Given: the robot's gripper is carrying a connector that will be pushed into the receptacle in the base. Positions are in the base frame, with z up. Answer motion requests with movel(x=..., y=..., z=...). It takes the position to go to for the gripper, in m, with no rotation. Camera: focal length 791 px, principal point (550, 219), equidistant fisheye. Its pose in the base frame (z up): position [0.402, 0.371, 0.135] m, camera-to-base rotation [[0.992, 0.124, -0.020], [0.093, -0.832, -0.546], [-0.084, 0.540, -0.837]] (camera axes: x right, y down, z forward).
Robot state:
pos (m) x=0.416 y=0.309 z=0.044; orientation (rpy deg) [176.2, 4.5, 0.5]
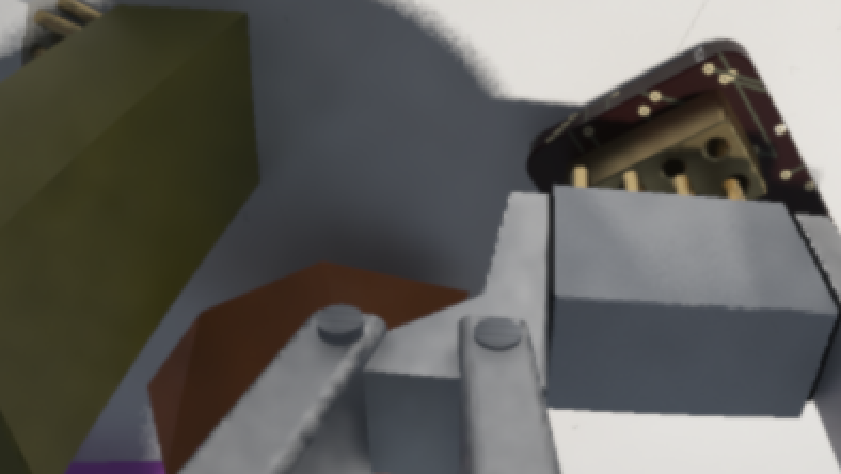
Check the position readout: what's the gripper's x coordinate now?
0.416
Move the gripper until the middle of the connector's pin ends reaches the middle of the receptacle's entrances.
movel(x=0.419, y=0.306, z=0.037)
